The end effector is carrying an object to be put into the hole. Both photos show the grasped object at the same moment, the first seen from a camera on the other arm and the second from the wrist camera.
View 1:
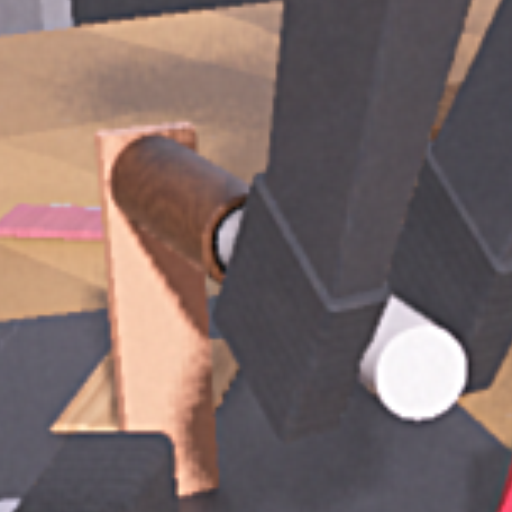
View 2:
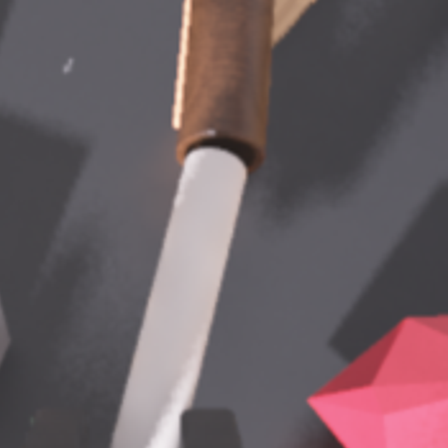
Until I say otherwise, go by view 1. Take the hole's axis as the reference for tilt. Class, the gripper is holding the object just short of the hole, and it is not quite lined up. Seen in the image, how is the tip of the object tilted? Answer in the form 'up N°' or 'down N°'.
down 5°

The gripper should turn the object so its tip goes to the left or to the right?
So the tip goes to the left.

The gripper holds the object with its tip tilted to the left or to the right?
The tip is tilted to the right.

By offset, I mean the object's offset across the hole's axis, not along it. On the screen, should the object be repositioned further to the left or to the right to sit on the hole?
It should be repositioned further to the right.
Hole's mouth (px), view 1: x=250, y=244
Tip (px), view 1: x=253, y=243
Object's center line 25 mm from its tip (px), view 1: x=294, y=274
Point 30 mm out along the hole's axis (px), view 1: x=329, y=295
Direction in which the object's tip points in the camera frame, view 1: [-0.38, -0.33, 0.87]
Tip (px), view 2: x=215, y=169
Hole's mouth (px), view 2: x=220, y=158
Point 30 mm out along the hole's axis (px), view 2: x=208, y=310
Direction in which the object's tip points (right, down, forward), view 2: [0.23, -0.92, 0.31]
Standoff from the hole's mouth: 3.0 mm
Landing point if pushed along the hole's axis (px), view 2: x=216, y=154
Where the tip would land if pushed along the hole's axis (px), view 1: x=245, y=238
